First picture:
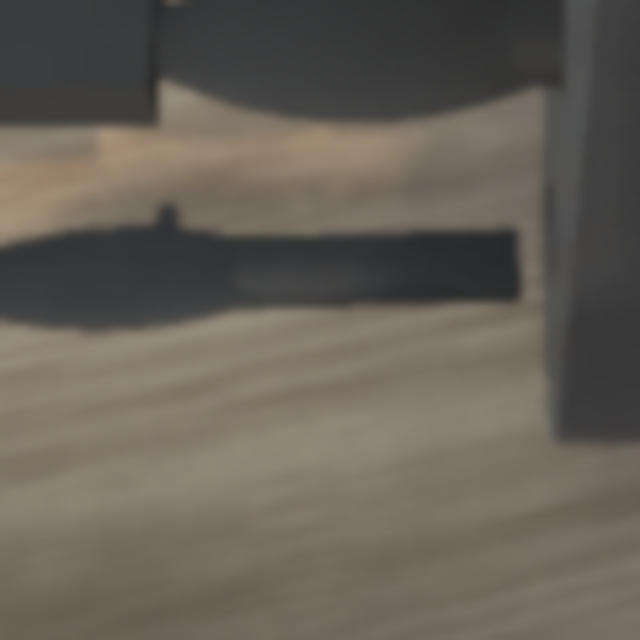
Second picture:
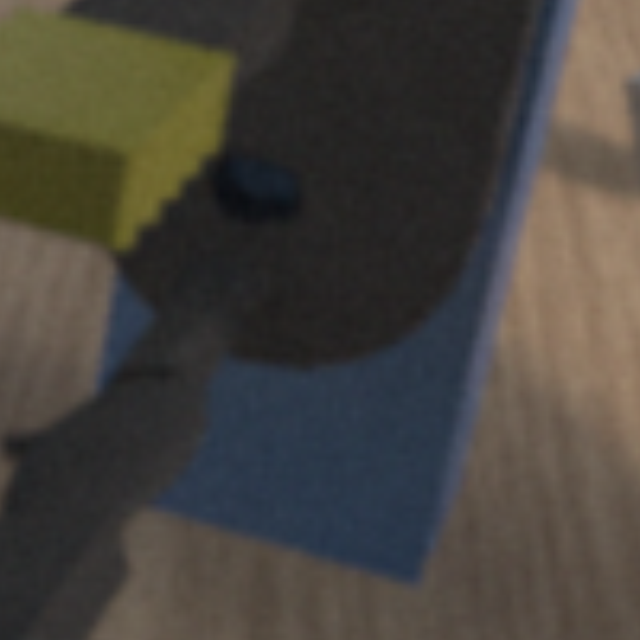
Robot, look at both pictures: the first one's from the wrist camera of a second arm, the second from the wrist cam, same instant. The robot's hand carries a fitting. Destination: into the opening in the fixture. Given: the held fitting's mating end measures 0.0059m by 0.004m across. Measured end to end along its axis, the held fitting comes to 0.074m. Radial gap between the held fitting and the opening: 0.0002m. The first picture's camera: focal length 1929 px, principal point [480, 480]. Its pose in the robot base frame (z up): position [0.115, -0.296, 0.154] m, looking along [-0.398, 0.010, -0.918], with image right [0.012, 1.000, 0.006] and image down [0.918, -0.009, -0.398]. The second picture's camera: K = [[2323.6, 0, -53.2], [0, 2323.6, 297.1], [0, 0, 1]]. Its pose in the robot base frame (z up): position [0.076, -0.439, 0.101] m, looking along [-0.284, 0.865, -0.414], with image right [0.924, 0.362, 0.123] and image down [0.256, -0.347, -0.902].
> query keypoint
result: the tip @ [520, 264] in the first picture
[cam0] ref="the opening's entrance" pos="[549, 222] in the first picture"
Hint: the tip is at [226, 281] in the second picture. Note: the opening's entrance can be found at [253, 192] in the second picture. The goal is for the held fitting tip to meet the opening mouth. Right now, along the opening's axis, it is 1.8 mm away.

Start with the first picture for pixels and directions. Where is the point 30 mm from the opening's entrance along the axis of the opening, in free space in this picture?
[97, 225]

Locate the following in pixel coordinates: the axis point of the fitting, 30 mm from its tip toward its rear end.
[90, 278]

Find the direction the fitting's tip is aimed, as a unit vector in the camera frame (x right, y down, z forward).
[1.00, -0.03, -0.01]

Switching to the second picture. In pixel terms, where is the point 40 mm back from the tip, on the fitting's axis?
[42, 549]

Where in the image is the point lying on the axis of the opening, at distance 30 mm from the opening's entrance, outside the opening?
[124, 352]

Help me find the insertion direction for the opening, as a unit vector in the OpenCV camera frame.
[0.36, -0.35, 0.86]

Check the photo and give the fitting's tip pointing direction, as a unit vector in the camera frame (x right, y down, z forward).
[0.36, -0.37, 0.86]

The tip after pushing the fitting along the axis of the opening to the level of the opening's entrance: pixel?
[233, 272]

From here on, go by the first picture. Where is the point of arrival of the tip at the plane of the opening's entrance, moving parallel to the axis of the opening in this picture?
[546, 264]

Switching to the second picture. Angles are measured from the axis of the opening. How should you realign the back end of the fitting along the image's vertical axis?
Tilt it up

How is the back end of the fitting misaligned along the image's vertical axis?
Tilted down

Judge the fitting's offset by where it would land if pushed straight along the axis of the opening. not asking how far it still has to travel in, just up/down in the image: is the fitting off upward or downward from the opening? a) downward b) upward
a

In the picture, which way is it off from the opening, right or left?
left

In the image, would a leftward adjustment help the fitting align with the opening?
No

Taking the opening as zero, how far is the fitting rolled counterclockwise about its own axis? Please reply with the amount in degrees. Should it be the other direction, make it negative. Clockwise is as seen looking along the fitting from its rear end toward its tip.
23

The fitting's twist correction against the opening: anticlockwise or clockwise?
The twist correction is clockwise.
